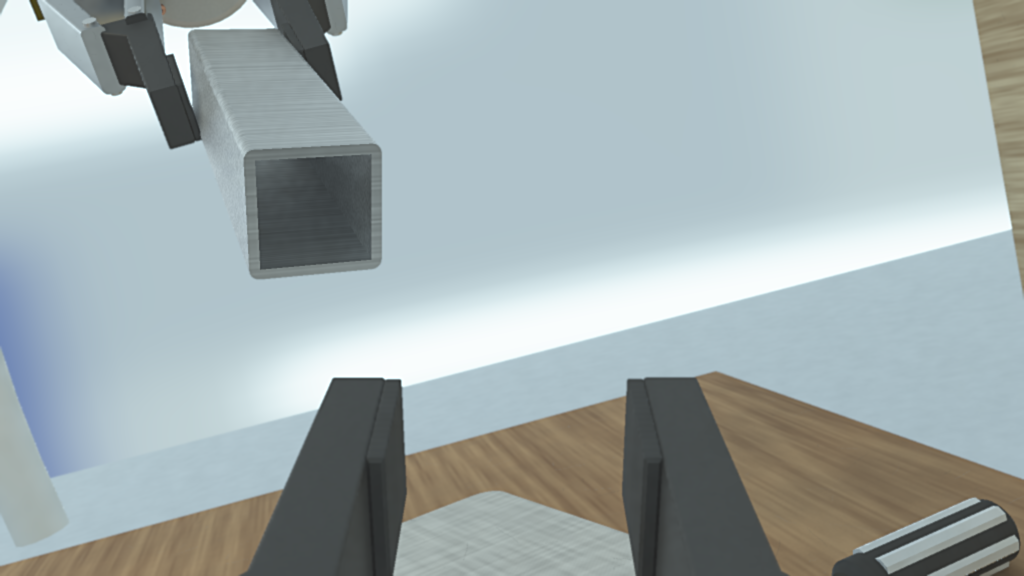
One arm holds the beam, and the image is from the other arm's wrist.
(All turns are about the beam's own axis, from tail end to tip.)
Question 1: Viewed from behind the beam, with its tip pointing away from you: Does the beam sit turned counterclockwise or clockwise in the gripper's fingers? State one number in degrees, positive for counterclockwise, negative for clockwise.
14.1

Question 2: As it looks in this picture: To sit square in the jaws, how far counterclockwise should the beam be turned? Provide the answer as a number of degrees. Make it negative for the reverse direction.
14.1
